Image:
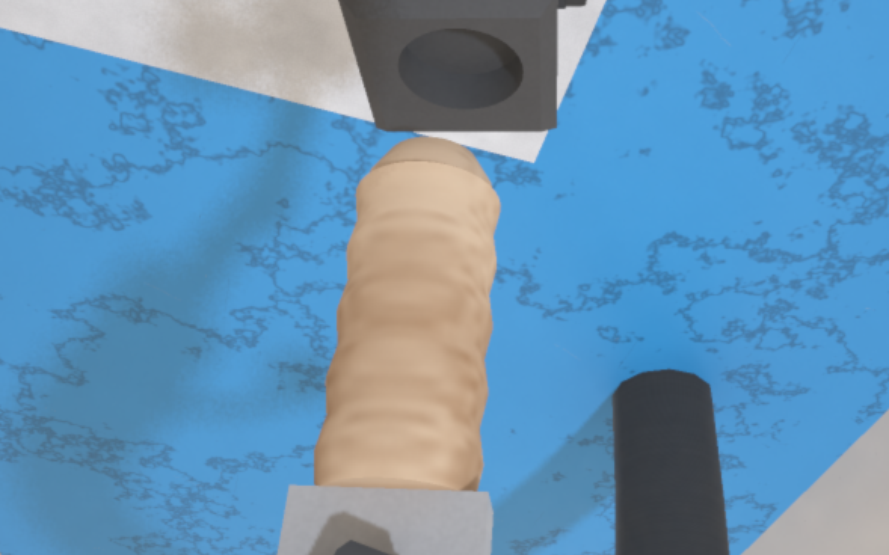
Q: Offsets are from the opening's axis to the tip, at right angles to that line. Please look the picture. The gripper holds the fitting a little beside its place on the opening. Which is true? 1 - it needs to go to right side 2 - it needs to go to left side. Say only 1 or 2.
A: 1
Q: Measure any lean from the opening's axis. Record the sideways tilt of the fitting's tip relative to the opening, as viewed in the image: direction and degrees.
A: Right, 2°
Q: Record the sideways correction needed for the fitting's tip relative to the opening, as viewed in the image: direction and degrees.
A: Left, 2°
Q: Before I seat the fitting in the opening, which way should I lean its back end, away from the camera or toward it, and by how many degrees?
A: Away from the camera, by 2 degrees.
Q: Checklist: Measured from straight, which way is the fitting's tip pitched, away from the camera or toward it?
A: The tip is pitched 2° away from the camera.
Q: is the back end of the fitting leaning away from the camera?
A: no
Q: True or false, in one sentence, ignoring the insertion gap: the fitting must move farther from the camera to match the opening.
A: False, it must not move farther from the camera.
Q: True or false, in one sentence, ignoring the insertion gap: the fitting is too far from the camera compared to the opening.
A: True, it is too far from the camera.
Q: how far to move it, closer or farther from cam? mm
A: closer, 6.6 mm
